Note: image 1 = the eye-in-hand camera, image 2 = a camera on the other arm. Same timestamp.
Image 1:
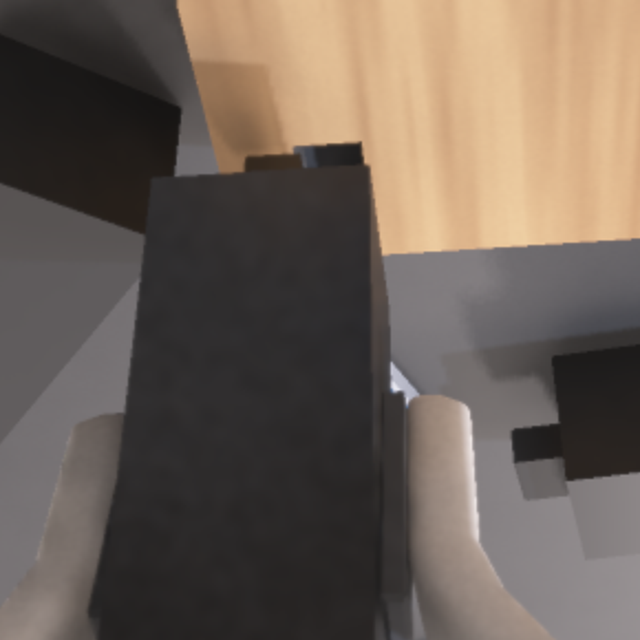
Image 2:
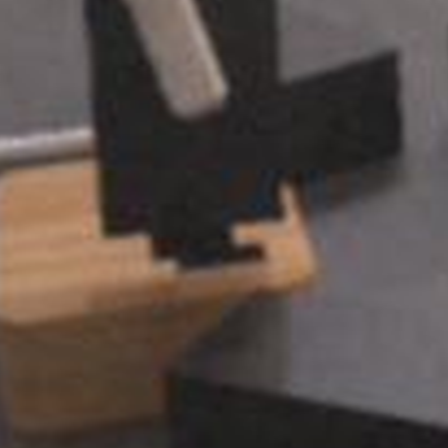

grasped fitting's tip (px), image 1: (280, 188)
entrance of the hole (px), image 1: (333, 185)
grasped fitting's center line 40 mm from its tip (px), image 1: (266, 531)
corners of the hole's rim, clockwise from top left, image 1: (292, 146), (361, 141), (372, 221), (307, 226)
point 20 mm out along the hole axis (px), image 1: (332, 330)
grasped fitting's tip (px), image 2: (191, 251)
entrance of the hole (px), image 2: (221, 256)
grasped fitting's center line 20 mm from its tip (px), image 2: (184, 125)
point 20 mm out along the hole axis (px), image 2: (209, 134)
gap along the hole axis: 4.0 mm
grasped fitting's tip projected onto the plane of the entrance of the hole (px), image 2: (193, 275)
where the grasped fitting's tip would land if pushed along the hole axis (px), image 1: (281, 161)
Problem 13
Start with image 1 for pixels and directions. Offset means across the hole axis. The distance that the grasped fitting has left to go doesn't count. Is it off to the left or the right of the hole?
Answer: left
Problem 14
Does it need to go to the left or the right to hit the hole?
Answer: right
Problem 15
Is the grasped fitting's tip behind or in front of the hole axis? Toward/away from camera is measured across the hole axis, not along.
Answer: in front
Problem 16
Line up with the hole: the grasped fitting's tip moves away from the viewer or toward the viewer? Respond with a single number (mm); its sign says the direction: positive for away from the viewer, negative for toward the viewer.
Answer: 3.9
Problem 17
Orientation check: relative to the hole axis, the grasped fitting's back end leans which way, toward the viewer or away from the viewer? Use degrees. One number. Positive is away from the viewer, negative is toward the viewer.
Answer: 2
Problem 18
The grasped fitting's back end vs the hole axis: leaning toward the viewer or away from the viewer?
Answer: away
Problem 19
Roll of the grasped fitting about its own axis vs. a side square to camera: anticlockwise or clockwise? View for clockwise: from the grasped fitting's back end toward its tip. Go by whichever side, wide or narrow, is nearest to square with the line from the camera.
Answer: anticlockwise
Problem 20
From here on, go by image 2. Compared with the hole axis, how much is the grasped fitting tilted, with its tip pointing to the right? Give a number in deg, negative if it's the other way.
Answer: -2
